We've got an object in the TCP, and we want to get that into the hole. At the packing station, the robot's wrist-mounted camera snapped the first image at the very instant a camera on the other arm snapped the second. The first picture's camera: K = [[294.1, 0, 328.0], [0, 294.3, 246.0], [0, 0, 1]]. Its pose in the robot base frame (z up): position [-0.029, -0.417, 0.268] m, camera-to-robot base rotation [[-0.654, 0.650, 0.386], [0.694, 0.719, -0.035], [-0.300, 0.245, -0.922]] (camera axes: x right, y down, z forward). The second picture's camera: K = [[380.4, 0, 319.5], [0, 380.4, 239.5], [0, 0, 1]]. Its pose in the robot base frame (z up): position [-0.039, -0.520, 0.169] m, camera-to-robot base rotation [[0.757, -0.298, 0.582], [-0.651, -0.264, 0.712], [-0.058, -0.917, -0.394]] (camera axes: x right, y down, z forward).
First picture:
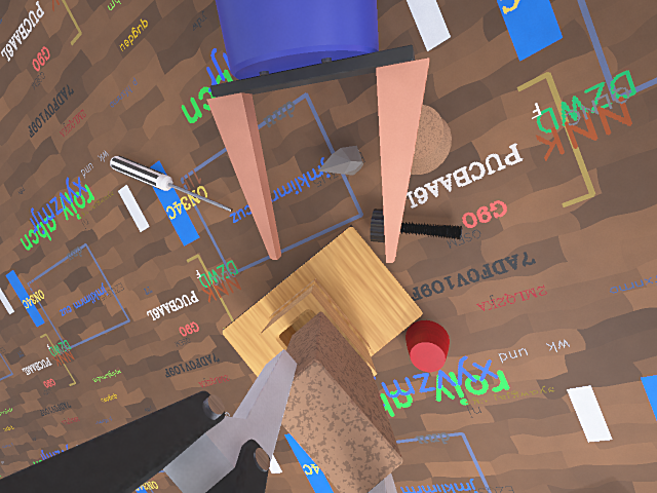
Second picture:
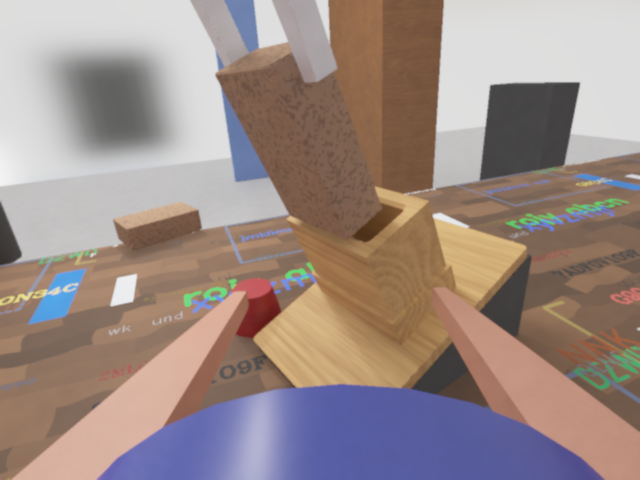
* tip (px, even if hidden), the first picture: [331, 353]
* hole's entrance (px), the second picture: [351, 211]
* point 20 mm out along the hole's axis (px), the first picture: [316, 366]

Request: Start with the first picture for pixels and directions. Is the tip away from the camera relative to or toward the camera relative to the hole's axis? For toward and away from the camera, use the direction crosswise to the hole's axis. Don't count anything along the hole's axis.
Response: toward
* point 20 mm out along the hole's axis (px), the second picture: [338, 181]
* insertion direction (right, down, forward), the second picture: [0.37, 0.74, 0.56]
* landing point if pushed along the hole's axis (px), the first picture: [331, 351]
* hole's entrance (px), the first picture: [318, 354]
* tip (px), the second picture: [332, 212]
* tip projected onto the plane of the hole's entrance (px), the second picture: [335, 218]
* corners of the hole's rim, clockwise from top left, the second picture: [305, 214], [338, 187], [404, 207], [366, 240]
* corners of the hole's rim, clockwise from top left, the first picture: [277, 336], [309, 310], [358, 371], [327, 397]

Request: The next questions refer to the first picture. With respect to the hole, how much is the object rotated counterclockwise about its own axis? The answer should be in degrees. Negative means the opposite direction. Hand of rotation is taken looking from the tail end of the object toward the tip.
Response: +1
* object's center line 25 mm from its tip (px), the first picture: [332, 368]
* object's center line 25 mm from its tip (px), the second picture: [316, 175]
